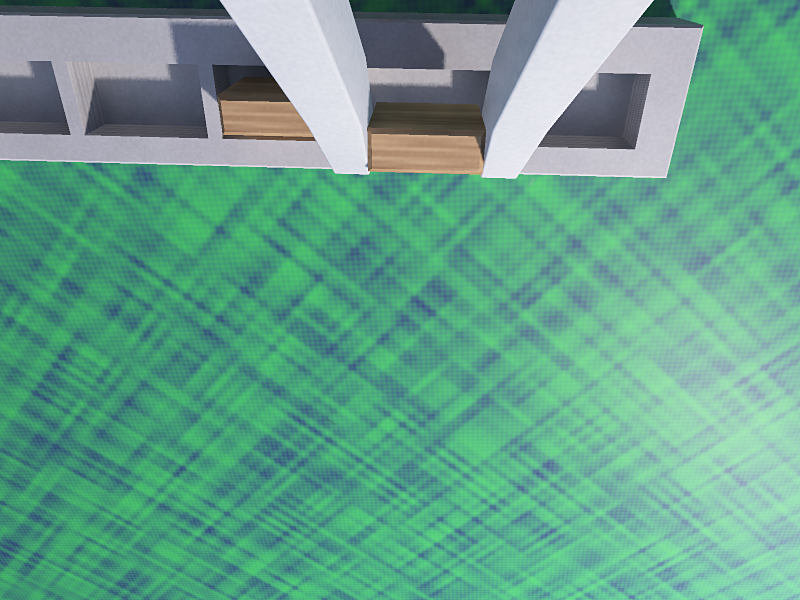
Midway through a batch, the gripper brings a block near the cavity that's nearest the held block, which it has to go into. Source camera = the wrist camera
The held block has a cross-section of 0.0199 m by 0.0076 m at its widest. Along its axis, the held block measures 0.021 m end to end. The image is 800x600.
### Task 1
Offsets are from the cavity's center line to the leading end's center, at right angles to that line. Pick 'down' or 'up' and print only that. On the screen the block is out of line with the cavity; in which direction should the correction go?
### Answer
up
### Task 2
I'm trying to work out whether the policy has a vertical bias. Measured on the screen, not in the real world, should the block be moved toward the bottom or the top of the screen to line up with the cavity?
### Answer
Top
